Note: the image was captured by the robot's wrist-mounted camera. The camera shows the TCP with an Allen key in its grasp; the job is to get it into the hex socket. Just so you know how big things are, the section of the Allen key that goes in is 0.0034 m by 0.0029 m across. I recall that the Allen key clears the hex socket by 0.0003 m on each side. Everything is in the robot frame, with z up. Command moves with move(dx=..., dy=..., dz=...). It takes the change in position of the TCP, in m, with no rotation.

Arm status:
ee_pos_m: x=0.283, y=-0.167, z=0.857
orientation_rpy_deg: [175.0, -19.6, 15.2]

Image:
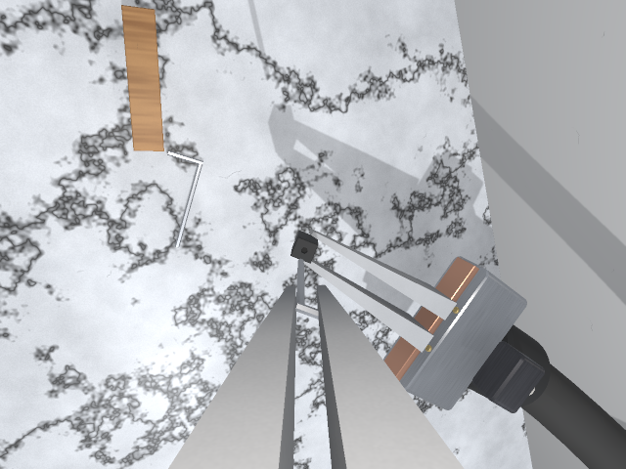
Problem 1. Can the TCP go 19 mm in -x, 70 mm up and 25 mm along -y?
move(dx=-0.019, dy=-0.025, dz=0.070)
